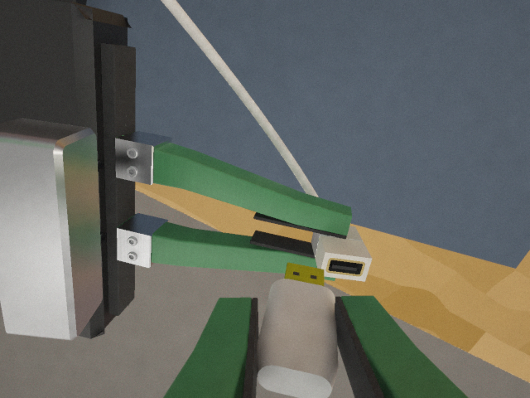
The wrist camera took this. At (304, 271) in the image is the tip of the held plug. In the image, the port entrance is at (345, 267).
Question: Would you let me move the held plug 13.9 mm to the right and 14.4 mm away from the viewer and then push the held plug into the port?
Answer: No. Tilt the held plug's rear end 8.2° to the right and 3.7° away from the viewer, pivoting on its leading end. Then make that move, and guide it straight in.
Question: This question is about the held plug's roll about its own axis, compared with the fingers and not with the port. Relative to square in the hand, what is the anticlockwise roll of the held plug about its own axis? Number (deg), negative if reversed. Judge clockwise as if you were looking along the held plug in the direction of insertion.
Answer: -8.5
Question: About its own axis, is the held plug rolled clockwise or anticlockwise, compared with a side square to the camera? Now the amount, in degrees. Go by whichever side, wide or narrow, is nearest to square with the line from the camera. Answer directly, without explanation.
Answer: clockwise, 5.0°
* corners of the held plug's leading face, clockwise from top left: (287, 261), (324, 269), (321, 280), (285, 273)
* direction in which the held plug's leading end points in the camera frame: [0.16, -0.36, 0.92]
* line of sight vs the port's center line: 35.6°
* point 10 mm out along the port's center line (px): (351, 283)
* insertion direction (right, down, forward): [0.00, -0.38, 0.93]
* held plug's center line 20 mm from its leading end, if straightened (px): (312, 314)
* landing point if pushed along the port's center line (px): (299, 244)
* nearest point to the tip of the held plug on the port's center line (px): (356, 295)
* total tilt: 9.0°
